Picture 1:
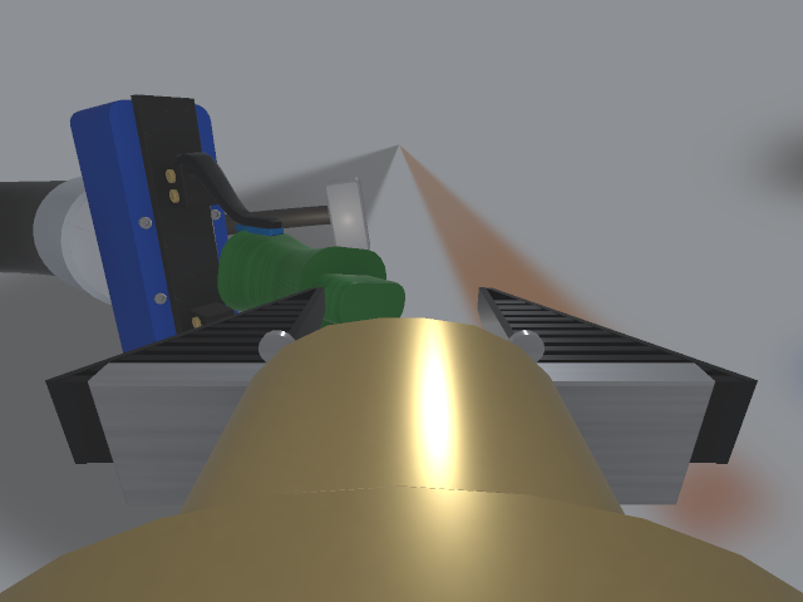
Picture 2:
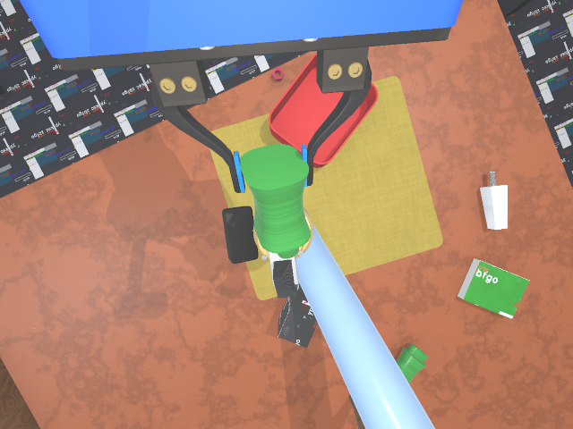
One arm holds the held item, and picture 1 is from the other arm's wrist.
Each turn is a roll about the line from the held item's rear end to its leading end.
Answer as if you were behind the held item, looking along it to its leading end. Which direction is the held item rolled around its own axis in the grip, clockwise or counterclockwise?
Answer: Counterclockwise
